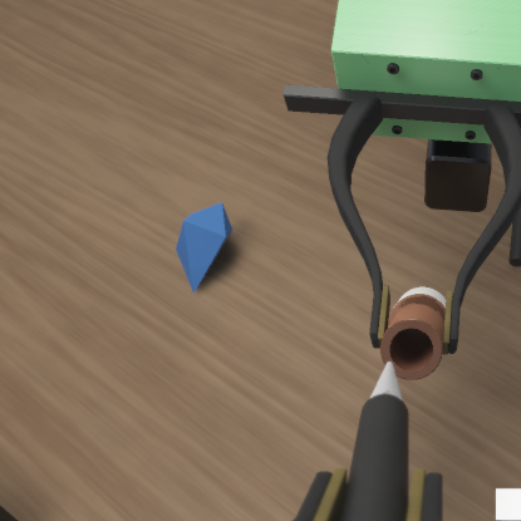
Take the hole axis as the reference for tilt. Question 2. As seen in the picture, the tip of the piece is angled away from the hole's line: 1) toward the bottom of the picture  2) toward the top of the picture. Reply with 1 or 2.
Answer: 2
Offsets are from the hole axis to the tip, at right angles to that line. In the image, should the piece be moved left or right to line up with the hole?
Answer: Right
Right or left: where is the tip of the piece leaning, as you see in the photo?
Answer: left
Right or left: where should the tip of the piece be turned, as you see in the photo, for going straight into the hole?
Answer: right
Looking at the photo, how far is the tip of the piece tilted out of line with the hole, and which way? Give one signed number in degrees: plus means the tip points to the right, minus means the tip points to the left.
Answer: -4°
